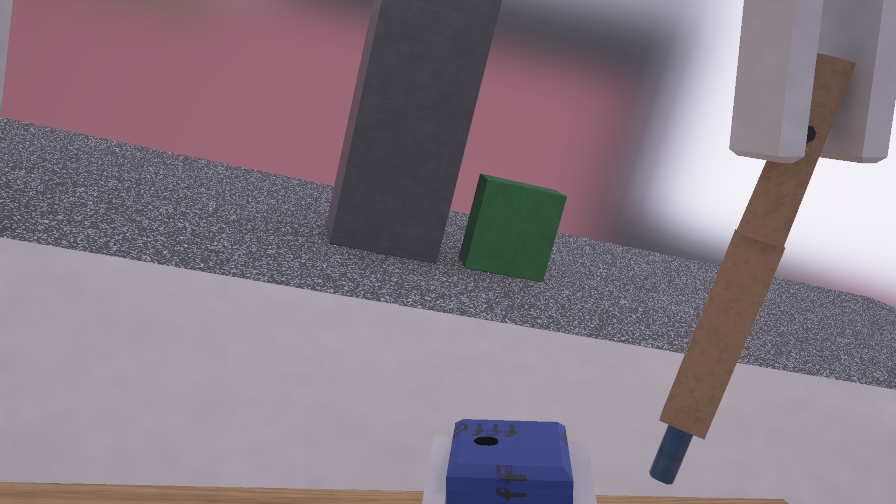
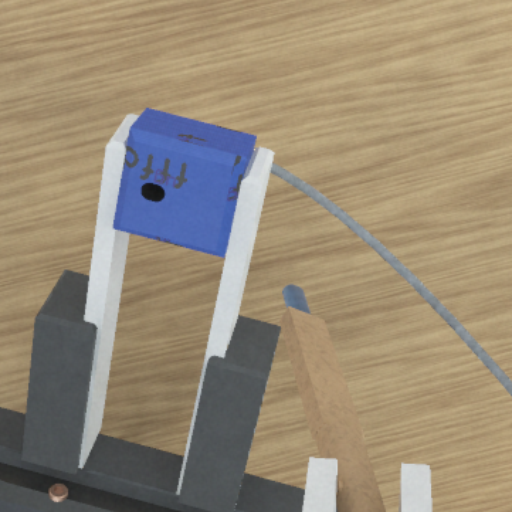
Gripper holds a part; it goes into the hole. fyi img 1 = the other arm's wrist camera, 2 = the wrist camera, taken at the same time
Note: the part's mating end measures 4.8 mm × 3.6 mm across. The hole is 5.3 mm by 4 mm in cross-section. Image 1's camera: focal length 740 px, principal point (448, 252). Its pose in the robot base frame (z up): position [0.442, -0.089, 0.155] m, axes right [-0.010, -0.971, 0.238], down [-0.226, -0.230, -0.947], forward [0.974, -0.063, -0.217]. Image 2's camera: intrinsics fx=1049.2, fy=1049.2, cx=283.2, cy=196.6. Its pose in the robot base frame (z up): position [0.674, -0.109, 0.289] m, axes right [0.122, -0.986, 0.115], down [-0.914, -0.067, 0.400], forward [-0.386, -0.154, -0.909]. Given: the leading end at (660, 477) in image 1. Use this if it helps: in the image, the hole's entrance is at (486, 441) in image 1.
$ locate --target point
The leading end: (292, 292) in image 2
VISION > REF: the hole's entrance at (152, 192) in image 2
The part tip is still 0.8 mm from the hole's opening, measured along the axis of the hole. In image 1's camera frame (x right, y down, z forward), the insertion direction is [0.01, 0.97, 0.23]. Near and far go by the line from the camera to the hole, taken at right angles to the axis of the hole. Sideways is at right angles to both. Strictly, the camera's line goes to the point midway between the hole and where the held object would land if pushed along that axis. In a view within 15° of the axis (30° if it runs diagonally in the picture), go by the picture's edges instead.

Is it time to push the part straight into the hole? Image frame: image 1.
No. Tilt the part's rear end 17 degrees left, pivoting on its leading end. Twist it 16 degrees counterclockwise, as seen from its rear end. Move the part 34.8 mm left and 11.1 mm farther from the camera. Then guide it straight in.
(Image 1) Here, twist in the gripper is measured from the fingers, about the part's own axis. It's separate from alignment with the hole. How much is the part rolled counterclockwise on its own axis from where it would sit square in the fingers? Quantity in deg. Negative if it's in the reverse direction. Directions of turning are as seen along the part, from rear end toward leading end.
-29
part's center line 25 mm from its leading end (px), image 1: (709, 360)
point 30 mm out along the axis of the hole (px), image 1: (486, 306)
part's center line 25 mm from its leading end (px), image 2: (313, 358)
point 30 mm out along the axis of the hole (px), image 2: (112, 252)
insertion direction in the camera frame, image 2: [0.13, -0.37, 0.92]
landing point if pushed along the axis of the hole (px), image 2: (293, 290)
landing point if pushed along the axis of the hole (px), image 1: (660, 481)
